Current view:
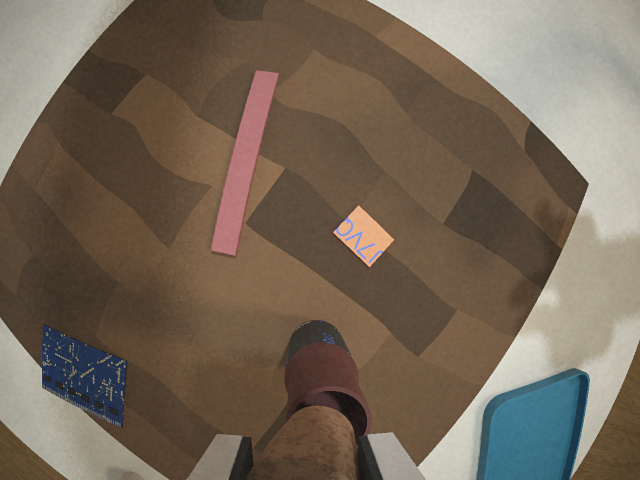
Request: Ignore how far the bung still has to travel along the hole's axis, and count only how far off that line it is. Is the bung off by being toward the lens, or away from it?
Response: Toward the lens, 2.1 mm.

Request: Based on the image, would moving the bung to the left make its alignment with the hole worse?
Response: Yes

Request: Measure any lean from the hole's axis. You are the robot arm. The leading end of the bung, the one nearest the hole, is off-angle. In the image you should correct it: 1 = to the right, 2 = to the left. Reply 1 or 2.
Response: 2

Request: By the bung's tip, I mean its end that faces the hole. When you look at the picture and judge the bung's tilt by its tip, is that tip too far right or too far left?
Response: The tip is too far right.
